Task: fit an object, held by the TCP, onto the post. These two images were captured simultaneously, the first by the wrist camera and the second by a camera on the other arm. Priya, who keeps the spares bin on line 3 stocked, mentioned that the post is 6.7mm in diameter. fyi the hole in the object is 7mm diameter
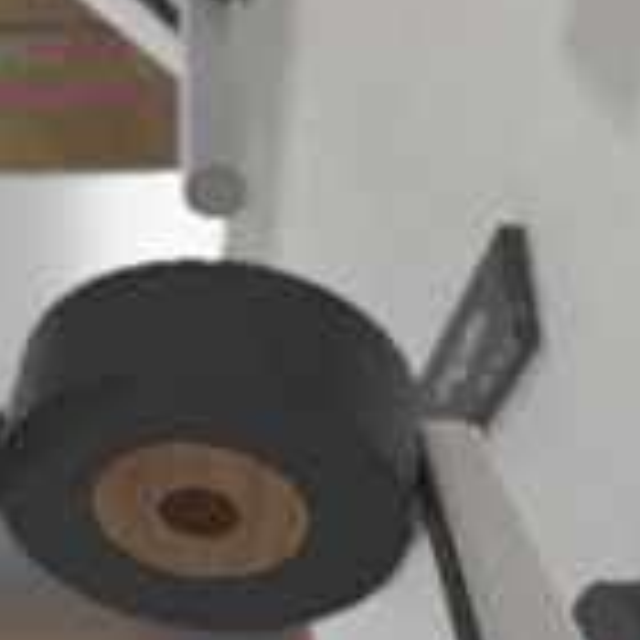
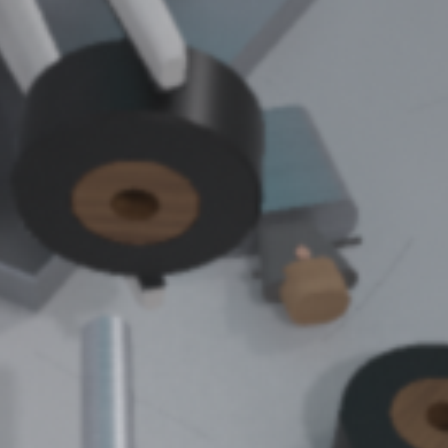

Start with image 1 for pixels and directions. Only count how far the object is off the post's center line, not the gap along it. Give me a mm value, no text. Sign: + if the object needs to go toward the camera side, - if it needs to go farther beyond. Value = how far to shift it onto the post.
4.5

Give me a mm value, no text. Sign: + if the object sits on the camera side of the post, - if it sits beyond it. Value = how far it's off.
-4.5

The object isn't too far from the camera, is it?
Yes, it is.

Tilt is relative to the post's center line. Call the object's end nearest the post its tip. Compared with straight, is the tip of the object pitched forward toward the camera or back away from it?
The tip is pitched forward toward the camera.

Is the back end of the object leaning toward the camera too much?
No

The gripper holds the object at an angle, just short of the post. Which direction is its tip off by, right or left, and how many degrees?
Right, 7 degrees
